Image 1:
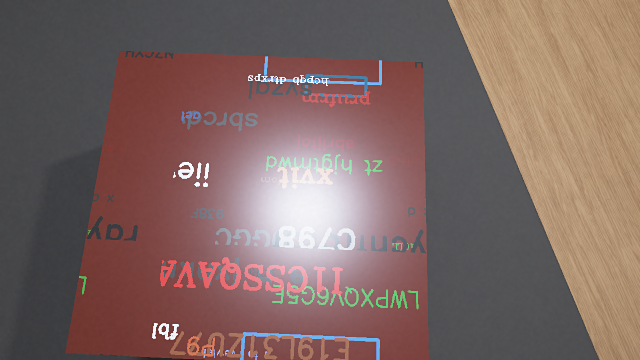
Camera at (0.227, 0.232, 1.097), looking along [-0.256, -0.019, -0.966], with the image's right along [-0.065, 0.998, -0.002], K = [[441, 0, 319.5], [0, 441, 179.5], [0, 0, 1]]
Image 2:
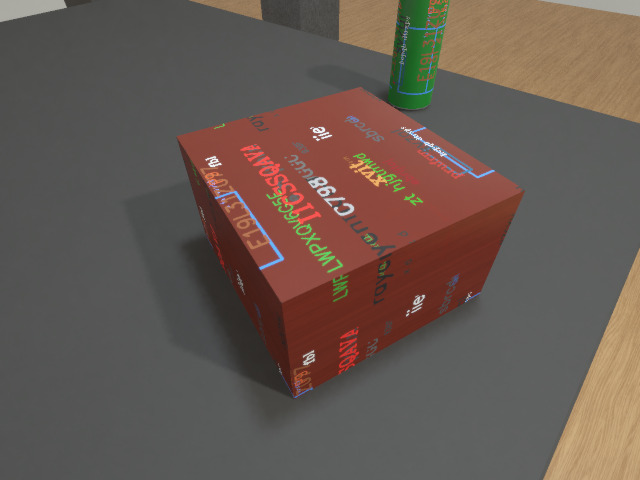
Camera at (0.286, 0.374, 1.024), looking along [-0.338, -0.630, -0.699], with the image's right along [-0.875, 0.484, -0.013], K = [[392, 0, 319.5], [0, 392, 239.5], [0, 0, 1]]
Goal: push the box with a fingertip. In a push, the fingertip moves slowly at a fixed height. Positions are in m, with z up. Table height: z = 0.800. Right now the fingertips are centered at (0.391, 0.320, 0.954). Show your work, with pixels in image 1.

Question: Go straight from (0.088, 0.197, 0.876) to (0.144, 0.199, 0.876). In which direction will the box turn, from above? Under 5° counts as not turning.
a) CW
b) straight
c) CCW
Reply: Center of mass: (270, 213)
Path: (276, 40) to (269, 132)
The line of the push goes through the center of mass.
That leaves almost no lever to turn it.
Answer: b
